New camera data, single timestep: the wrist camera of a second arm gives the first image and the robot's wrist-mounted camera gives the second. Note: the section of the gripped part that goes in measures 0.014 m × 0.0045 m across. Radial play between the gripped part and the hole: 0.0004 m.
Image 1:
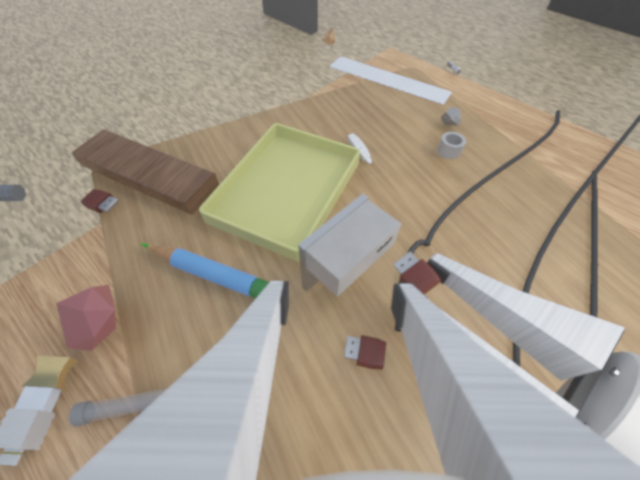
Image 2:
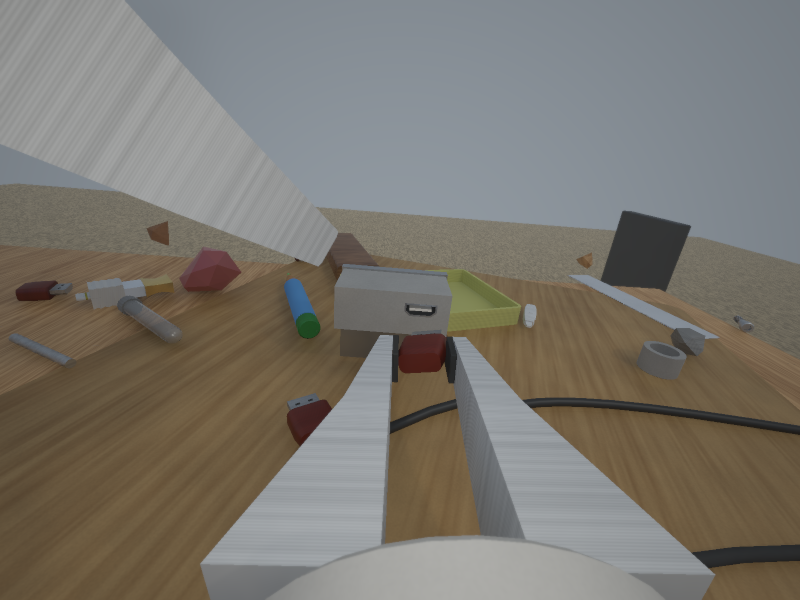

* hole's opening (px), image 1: (384, 244)
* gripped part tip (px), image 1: (401, 258)
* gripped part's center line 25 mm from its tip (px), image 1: (428, 287)
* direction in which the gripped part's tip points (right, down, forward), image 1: [-0.54, -0.69, 0.49]
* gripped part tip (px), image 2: (427, 334)
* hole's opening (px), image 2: (420, 310)
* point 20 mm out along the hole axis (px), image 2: (422, 329)
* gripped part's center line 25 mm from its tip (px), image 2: (419, 361)
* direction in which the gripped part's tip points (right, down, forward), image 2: [0.21, -0.33, 0.92]
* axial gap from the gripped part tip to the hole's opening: 13.1 mm
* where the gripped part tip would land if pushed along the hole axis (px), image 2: (426, 322)
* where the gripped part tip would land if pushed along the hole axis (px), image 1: (386, 247)
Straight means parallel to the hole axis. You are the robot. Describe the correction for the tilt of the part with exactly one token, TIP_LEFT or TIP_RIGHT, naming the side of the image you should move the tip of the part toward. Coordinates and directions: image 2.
TIP_LEFT
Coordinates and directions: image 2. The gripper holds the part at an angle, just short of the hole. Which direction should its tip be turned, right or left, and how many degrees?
Left, 11 degrees
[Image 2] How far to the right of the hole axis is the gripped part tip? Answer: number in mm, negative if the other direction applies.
2.0
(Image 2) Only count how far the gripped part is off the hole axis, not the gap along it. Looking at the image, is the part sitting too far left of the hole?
No
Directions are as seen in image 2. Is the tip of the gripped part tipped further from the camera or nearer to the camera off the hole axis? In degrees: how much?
further, 4°
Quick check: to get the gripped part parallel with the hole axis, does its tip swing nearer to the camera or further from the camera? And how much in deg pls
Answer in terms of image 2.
nearer, 4°
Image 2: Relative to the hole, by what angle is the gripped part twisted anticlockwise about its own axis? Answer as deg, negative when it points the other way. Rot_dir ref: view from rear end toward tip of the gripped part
16
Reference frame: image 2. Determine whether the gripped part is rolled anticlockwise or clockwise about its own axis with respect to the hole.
anticlockwise
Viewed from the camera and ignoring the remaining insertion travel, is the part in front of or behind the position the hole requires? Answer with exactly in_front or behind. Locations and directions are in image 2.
behind
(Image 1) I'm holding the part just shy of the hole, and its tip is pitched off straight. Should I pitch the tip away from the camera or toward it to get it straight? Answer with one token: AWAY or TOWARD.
TOWARD
